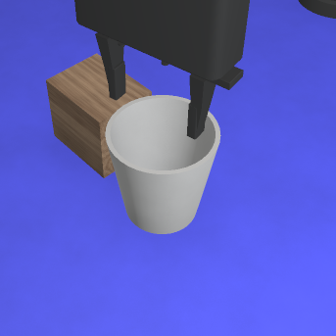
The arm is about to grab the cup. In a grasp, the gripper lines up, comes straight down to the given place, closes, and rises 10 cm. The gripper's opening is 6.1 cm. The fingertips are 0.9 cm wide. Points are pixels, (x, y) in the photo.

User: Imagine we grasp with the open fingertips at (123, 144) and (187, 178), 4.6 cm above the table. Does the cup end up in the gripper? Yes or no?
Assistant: No
